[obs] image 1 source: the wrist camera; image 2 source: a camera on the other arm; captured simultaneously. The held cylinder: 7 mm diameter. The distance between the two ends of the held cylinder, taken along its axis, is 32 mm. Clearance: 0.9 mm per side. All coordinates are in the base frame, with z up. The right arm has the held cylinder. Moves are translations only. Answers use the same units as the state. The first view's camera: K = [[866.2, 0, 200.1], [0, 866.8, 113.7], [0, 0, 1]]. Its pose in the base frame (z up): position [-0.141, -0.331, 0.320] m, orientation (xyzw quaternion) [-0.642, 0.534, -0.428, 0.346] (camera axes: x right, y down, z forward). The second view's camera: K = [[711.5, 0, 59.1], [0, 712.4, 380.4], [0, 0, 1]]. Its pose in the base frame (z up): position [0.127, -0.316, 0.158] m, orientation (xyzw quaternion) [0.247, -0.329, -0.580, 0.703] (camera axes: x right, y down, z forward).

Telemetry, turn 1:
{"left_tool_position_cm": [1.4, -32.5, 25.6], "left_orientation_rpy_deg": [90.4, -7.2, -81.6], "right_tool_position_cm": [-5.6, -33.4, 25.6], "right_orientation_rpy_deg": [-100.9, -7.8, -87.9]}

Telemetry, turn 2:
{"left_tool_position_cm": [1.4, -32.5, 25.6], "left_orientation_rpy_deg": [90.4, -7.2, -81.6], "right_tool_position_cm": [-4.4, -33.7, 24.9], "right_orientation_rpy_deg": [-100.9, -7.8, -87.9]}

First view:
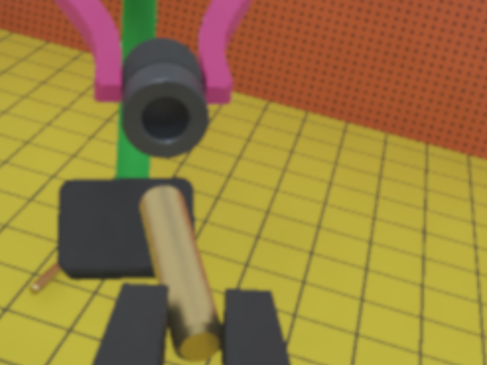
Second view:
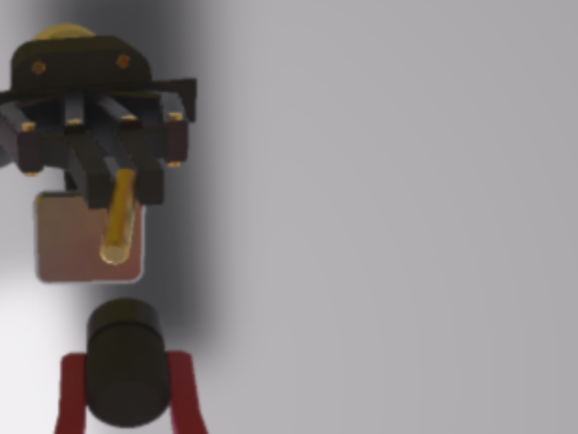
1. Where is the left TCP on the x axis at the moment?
1.4 cm
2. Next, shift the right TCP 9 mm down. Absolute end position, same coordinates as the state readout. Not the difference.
[-4.4, -33.7, 24.0]
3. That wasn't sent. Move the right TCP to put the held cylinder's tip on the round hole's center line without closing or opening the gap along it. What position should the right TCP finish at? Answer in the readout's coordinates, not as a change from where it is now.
[-4.4, -33.8, 25.2]
